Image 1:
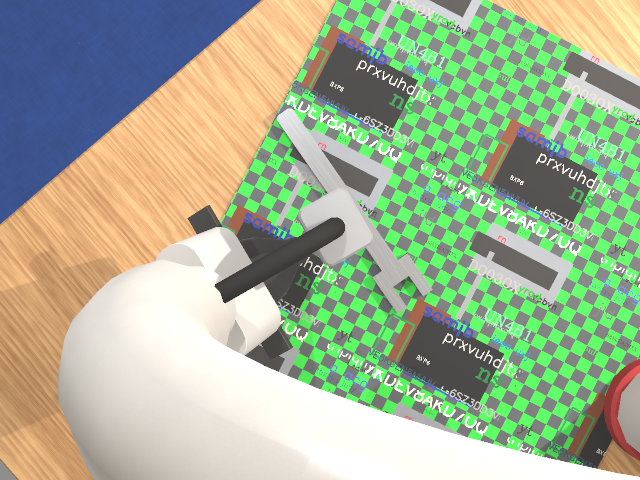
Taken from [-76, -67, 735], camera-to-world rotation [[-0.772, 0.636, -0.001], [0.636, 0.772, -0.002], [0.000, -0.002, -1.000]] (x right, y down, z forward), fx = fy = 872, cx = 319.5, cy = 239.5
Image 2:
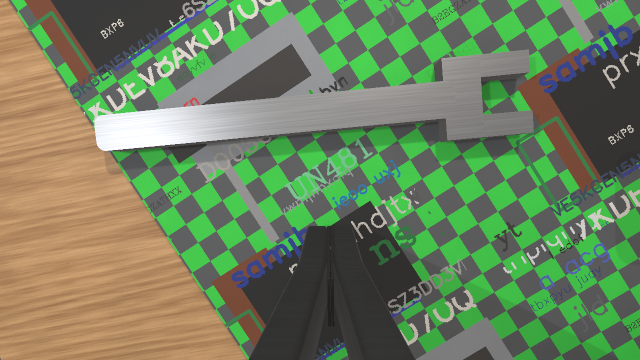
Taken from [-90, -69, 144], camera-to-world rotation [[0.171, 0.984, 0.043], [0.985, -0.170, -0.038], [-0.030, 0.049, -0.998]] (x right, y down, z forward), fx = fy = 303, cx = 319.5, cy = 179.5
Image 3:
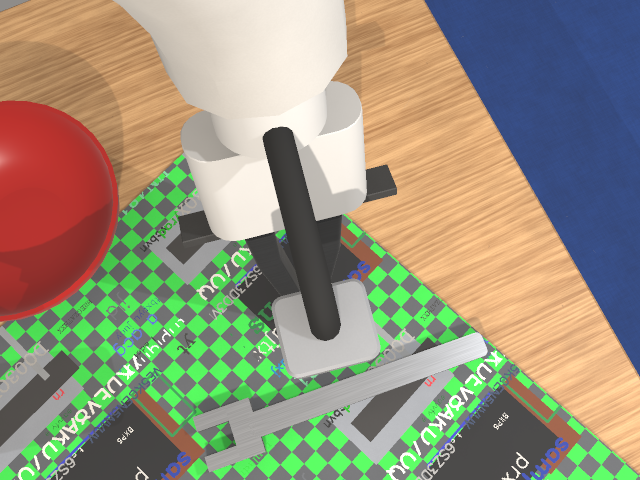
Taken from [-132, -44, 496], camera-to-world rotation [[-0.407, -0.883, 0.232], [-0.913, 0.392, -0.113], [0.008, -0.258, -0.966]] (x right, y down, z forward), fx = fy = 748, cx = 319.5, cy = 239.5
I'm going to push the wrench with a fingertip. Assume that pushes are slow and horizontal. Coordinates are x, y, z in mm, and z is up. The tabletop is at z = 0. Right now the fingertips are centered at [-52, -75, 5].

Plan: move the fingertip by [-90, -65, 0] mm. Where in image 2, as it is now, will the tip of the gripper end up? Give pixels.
[157, 79]

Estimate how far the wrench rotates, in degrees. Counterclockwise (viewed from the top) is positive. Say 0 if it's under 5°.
-19
